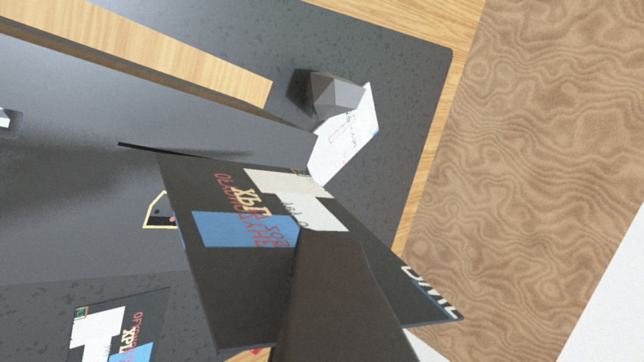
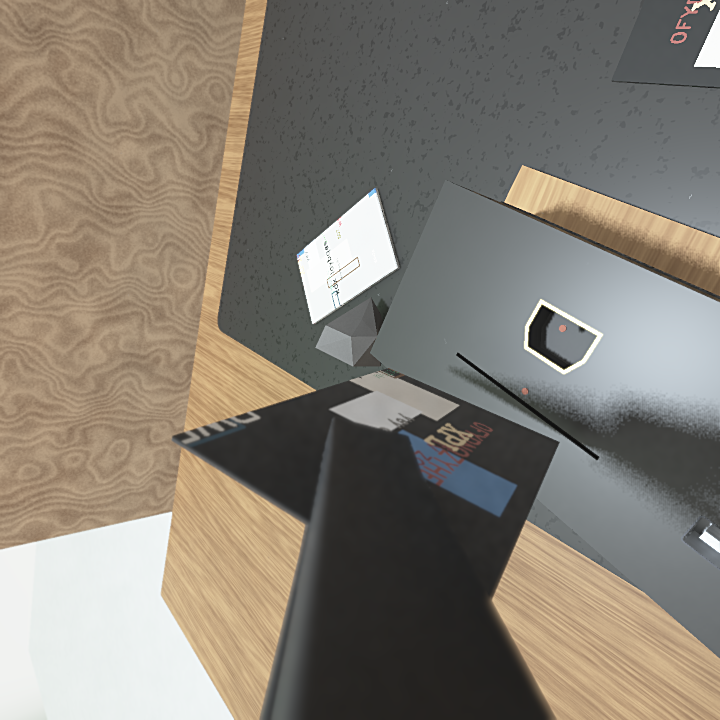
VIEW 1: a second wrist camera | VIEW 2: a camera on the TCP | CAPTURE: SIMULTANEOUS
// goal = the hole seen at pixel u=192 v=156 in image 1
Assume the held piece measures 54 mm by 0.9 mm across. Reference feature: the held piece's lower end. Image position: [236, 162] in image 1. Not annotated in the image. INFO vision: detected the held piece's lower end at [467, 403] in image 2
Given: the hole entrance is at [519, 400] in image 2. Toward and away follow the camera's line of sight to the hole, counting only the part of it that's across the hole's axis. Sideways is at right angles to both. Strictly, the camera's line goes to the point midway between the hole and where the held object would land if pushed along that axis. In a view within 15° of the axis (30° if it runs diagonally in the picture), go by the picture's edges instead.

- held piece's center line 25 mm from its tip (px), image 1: [258, 192]
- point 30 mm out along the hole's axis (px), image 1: [240, 189]
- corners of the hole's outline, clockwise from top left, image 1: [121, 142], [247, 165], [246, 167], [120, 146]
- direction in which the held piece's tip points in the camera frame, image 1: [-0.45, -0.40, 0.80]
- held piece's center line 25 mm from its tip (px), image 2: [440, 422]
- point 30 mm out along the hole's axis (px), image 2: [462, 407]
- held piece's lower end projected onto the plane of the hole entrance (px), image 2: [495, 400]
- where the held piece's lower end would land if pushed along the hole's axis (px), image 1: [212, 148]
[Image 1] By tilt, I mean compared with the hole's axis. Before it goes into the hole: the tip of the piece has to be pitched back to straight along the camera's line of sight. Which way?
Toward the lens
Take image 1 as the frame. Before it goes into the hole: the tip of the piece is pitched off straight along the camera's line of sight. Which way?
Away from the lens
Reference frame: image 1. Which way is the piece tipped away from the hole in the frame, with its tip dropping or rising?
rising
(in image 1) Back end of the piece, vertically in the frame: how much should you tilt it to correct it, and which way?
10°, up
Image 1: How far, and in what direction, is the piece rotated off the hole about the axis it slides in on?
9 degrees counterclockwise
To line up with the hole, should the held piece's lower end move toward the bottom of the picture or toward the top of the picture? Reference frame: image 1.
down
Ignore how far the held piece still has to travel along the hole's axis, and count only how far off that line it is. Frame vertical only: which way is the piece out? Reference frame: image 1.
Toward the top
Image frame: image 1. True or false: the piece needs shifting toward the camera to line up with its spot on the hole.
True
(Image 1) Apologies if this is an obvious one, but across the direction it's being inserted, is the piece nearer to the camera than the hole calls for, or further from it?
further
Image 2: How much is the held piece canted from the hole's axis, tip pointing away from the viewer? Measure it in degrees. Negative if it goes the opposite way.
17
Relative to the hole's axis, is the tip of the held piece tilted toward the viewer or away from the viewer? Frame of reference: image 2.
away
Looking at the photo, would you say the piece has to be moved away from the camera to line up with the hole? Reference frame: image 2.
No
